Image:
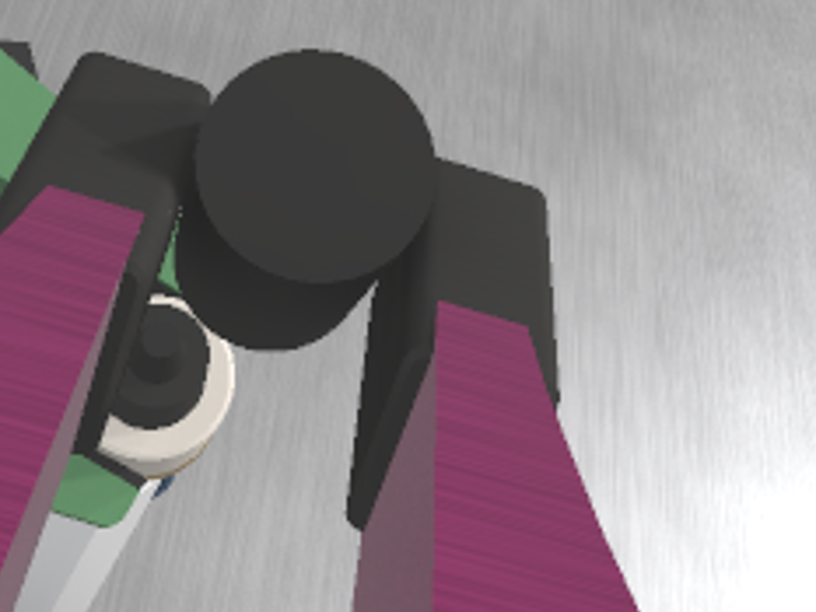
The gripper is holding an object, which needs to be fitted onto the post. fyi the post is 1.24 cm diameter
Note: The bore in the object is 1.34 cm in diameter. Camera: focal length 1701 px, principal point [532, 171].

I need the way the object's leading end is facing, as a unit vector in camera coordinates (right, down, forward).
[-0.25, 0.25, 0.94]

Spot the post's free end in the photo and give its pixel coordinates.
[161, 339]

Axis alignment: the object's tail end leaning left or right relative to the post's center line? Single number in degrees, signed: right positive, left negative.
0

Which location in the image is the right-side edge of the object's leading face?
[366, 261]

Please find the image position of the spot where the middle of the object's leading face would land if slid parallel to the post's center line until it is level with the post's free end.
[239, 320]

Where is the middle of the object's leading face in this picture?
[271, 257]

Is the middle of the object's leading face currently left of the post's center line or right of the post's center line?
Right

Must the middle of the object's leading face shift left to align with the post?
Yes

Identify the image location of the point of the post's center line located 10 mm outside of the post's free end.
[165, 322]

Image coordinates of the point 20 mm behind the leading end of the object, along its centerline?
[299, 201]

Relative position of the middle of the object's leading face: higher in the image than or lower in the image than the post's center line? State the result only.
Higher

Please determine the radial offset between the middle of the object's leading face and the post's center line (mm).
7.9
